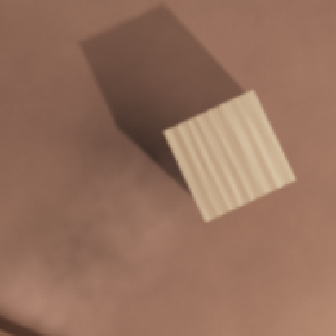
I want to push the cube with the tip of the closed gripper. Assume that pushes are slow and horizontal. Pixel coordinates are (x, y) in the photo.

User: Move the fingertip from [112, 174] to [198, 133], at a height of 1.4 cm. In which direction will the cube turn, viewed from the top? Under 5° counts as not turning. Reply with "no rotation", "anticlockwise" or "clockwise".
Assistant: clockwise
